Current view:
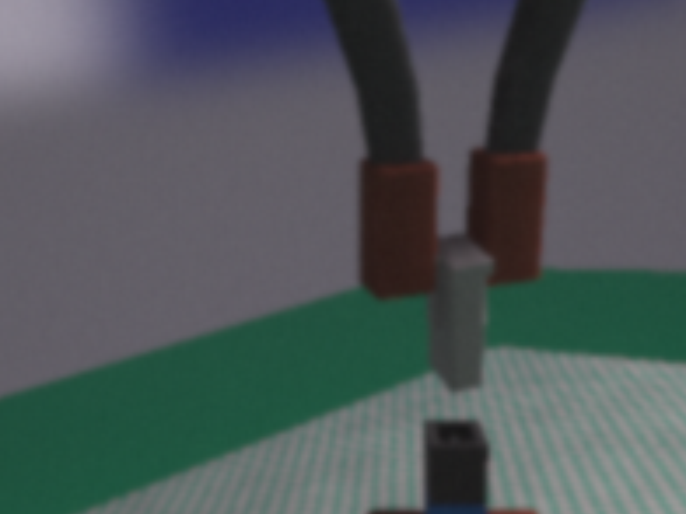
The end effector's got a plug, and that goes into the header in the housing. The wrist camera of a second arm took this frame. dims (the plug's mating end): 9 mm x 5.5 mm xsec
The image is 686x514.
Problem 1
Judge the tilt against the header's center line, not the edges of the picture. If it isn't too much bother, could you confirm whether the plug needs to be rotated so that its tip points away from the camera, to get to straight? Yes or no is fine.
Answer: No
